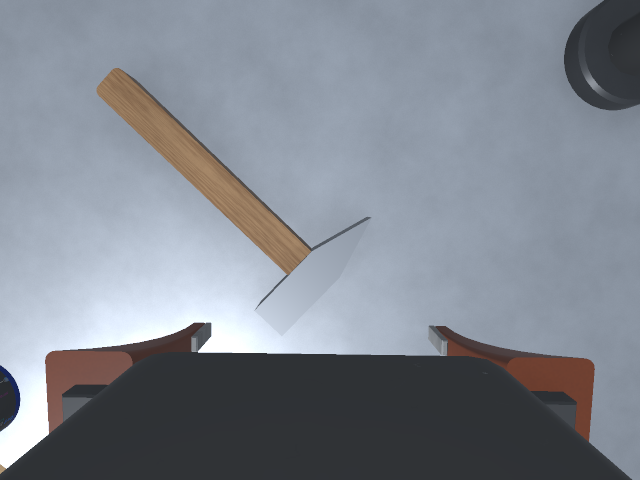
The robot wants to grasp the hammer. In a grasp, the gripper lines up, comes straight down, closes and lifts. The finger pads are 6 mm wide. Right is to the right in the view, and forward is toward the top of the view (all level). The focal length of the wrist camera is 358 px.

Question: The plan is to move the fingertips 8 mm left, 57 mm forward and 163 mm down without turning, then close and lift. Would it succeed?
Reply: No.

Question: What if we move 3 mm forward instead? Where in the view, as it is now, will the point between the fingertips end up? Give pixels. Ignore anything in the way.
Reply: [319, 323]

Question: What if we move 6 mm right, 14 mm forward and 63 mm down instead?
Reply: [329, 272]

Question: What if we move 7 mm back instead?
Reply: [319, 346]

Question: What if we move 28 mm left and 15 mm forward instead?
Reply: [251, 294]

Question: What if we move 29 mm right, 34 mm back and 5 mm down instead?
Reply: [386, 401]

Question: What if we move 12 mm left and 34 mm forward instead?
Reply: [291, 250]

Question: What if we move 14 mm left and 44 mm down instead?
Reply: [295, 303]

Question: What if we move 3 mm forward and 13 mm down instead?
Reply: [319, 313]
